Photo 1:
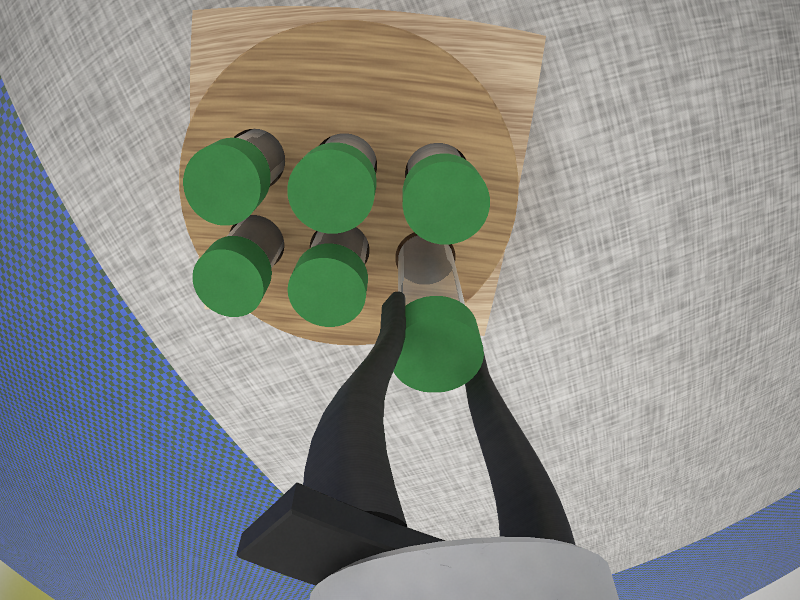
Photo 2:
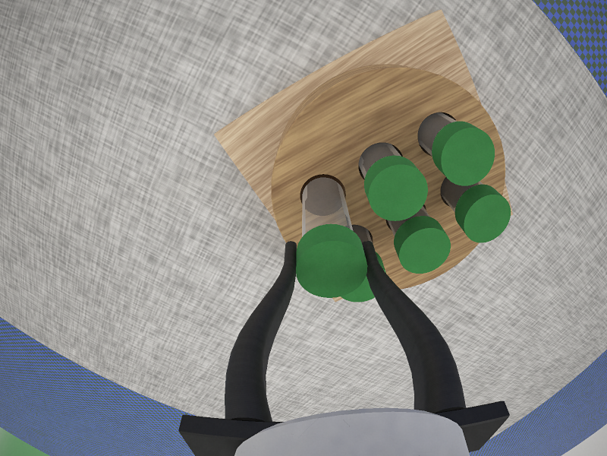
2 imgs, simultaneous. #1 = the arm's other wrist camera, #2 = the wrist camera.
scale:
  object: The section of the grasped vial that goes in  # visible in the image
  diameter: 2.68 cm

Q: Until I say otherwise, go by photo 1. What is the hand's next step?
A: It's lined up and straight, so guide it straight in.
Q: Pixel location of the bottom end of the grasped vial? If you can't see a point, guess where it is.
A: (425, 258)
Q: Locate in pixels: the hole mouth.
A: (425, 258)
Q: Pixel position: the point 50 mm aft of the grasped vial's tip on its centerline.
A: (431, 313)
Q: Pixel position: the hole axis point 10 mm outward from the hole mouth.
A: (426, 267)
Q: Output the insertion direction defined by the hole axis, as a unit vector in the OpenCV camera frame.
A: [0.00, -0.51, 0.86]
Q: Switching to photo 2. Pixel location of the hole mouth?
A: (323, 195)
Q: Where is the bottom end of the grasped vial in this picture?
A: (323, 196)
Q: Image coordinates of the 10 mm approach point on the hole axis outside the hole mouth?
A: (323, 202)
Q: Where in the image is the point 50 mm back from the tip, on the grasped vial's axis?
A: (328, 237)
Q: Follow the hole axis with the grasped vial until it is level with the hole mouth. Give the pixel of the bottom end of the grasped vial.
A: (323, 195)
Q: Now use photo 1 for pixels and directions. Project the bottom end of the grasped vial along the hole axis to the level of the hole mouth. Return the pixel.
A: (425, 258)
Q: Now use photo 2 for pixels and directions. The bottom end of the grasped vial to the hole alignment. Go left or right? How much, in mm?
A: 0.0 mm
